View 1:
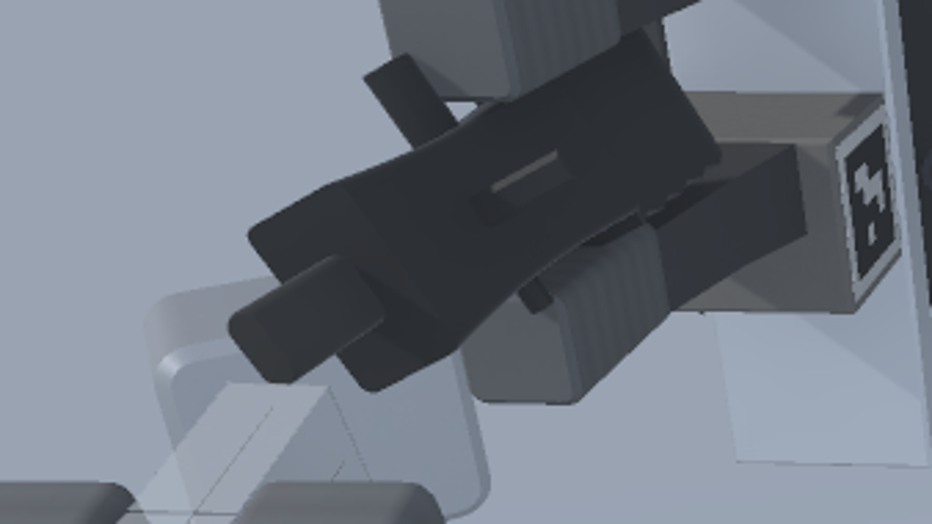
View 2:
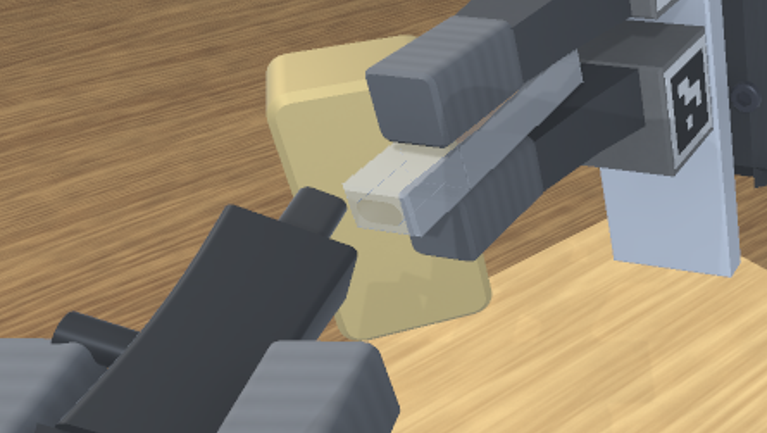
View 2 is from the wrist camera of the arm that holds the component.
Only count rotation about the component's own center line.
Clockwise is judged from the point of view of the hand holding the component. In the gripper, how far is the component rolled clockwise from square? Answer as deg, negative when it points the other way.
26
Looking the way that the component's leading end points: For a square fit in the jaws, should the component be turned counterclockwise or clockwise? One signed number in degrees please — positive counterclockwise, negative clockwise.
26
